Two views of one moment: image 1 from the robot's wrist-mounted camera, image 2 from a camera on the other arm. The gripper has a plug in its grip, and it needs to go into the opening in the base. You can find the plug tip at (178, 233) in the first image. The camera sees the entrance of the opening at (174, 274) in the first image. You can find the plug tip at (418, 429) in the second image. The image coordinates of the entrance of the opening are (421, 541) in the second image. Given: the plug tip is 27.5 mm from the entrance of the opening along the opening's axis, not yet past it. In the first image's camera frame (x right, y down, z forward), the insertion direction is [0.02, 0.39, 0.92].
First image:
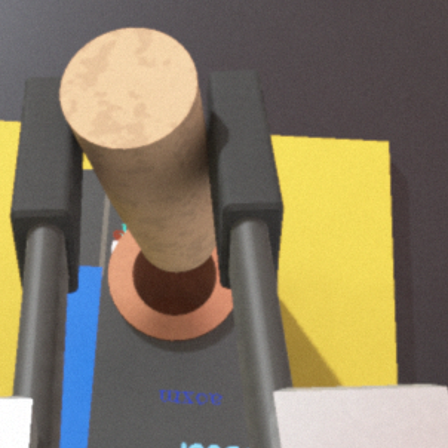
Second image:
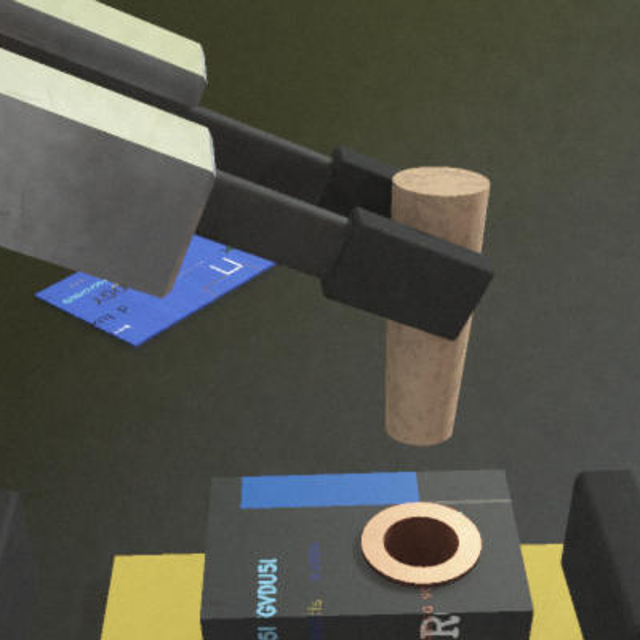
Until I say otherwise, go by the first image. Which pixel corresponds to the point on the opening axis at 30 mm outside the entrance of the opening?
(177, 218)
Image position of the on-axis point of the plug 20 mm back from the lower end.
(159, 177)
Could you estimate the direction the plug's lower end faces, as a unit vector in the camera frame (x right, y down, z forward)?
[0.16, 0.44, 0.88]
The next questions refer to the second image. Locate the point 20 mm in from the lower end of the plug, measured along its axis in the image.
(428, 324)
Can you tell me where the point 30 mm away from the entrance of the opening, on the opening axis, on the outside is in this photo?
(427, 417)
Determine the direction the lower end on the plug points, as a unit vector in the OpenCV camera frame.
[-0.01, 0.81, 0.59]
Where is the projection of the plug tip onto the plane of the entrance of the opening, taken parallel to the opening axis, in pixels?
(413, 542)
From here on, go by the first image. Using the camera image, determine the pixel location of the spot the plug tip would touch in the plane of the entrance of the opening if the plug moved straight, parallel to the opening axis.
(175, 282)
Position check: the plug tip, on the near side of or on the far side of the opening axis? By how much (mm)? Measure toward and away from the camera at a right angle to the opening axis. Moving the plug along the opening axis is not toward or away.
near side, 2 mm
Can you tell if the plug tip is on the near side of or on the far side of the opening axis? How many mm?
near side, 2 mm
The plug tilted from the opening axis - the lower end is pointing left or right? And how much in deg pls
right, 8 degrees
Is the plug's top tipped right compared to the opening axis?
no
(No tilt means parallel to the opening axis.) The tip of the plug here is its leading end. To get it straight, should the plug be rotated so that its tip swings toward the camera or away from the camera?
Away from the camera
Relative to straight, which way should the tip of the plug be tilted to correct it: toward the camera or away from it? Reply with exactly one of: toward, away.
away
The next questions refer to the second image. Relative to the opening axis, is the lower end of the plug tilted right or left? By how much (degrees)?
left, 2 degrees
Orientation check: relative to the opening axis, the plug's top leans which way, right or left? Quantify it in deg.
right, 2 degrees
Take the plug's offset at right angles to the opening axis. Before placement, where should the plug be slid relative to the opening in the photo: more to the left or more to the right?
It should be slid more to the right.
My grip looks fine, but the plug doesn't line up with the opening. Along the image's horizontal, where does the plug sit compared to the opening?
To the left of it.
